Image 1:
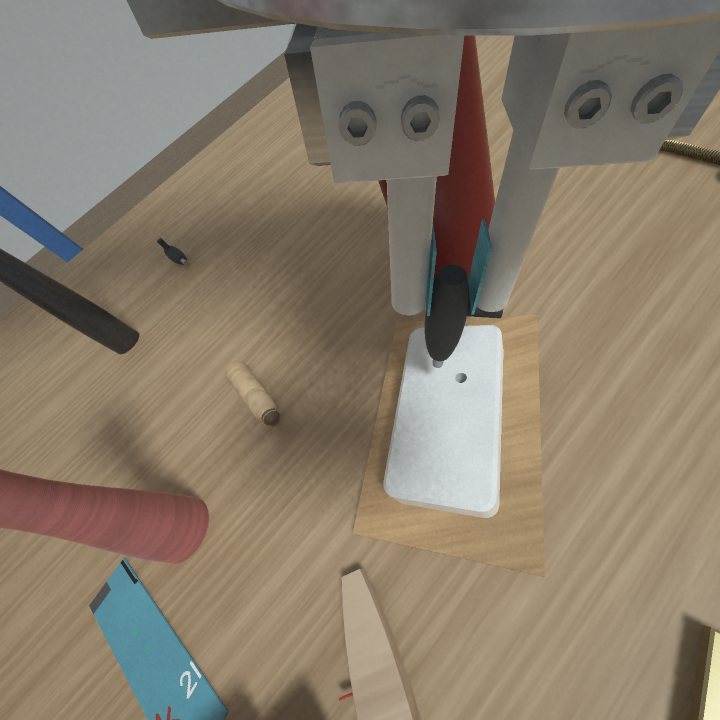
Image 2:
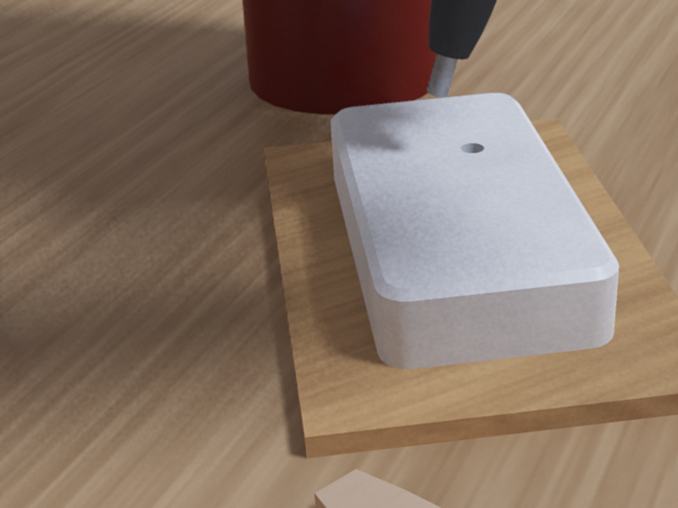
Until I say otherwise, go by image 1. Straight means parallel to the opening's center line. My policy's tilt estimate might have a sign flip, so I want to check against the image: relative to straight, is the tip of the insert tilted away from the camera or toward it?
The tip is tilted away from the camera.

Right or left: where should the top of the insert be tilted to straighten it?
left

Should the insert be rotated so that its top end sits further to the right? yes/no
no

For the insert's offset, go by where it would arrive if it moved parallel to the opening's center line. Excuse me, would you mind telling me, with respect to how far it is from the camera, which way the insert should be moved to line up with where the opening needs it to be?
Nearer the camera

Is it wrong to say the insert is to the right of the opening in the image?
Yes
